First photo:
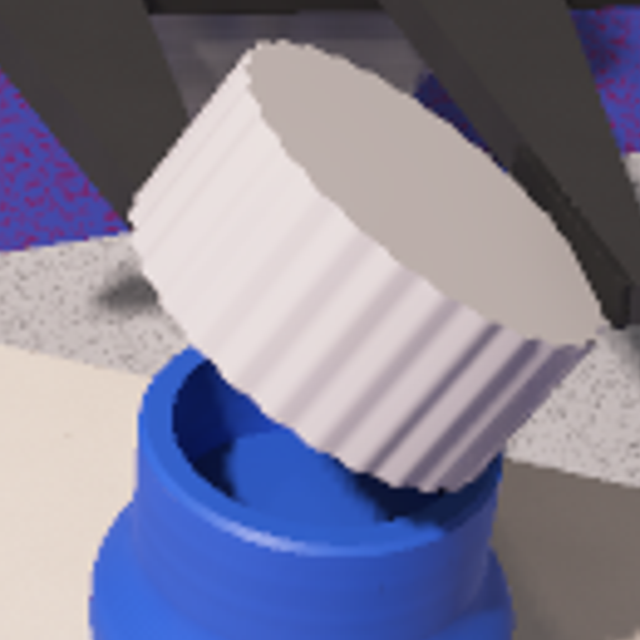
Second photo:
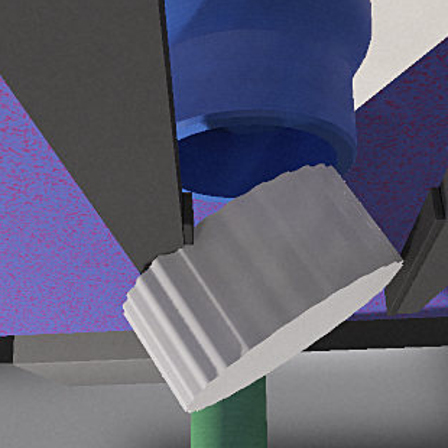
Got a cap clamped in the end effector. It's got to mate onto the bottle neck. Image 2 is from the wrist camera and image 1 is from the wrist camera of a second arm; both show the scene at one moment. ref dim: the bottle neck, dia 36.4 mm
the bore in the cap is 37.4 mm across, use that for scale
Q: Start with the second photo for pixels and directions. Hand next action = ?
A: Tilt the cap's back end 32° left, pivoting on its leading end. Move the cap 2.9 mm right and 1.9 mm closer to the camera. Then guide it straight on.

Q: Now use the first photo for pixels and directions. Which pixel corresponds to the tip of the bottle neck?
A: x=321, y=424

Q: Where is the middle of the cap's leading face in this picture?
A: x=308, y=329

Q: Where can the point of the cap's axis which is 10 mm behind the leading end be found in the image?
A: x=371, y=253

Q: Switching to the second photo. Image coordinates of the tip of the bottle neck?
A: x=247, y=165

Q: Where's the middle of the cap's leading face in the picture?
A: x=232, y=246

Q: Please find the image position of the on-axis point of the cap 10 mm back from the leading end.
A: x=266, y=296

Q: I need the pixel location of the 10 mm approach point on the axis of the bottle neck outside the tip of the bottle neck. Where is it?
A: x=249, y=222

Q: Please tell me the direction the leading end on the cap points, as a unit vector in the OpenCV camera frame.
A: [-0.54, -0.80, 0.24]

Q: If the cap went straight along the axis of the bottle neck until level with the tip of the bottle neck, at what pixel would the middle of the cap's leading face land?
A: x=230, y=170

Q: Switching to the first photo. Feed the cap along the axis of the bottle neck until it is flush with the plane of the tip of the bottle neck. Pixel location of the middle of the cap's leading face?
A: x=296, y=438

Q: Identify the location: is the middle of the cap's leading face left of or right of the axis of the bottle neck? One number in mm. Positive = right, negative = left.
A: -2.2

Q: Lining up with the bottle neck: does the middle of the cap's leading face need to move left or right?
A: Right

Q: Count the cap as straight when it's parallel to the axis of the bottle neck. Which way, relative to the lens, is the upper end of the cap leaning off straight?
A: Away from the lens

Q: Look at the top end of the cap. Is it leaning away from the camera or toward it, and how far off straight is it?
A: Away from the camera, 10 degrees
